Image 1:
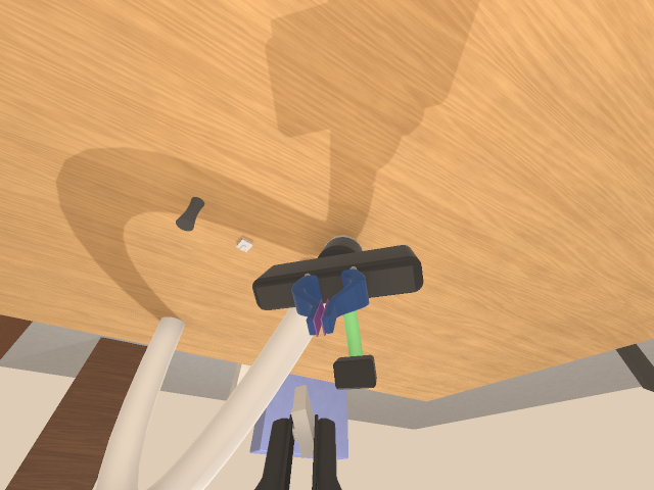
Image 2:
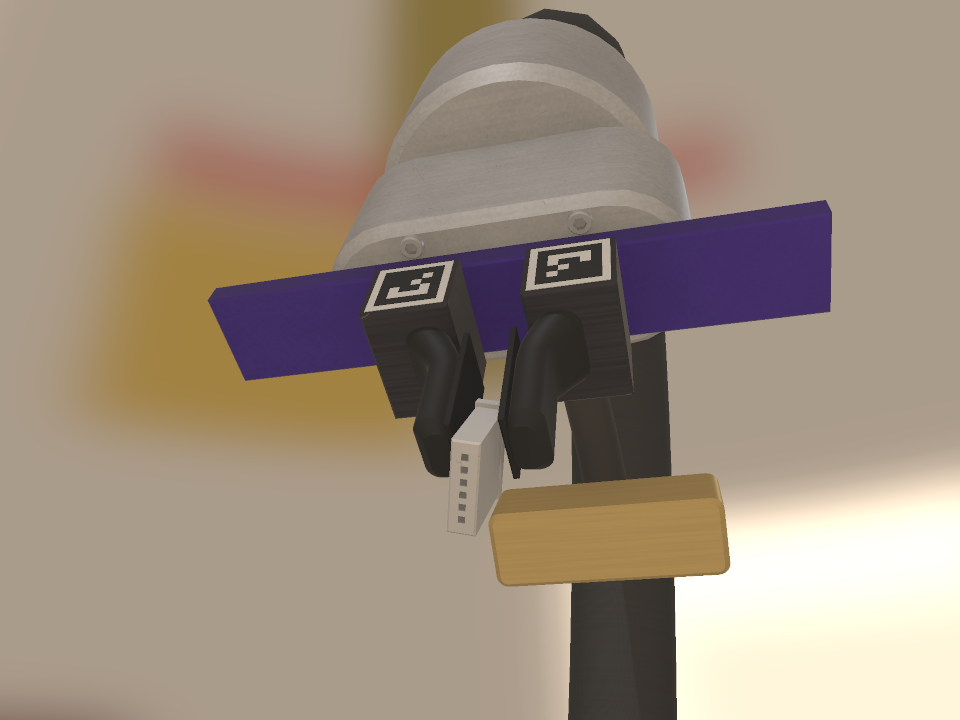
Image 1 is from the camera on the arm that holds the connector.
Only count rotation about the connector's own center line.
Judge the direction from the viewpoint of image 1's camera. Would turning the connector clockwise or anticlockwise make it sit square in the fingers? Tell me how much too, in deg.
13° clockwise
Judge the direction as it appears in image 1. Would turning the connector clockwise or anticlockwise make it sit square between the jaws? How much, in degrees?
13° clockwise
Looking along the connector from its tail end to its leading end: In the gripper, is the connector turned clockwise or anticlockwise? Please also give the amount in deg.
13° anticlockwise
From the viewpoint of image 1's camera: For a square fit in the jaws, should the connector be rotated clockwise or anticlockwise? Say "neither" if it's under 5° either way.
clockwise
